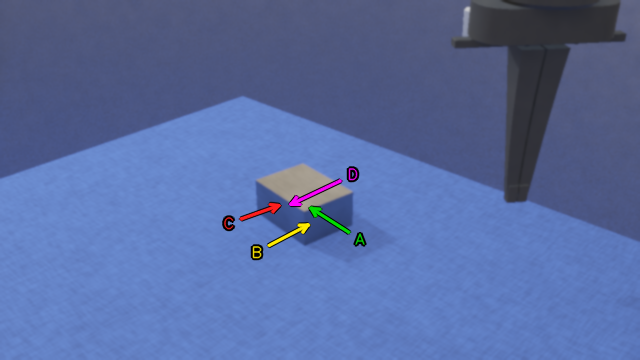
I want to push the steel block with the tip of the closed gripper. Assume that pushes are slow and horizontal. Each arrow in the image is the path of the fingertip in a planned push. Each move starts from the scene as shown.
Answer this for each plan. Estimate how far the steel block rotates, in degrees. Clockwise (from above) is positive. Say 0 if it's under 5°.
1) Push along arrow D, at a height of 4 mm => -34
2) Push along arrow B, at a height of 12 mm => -20
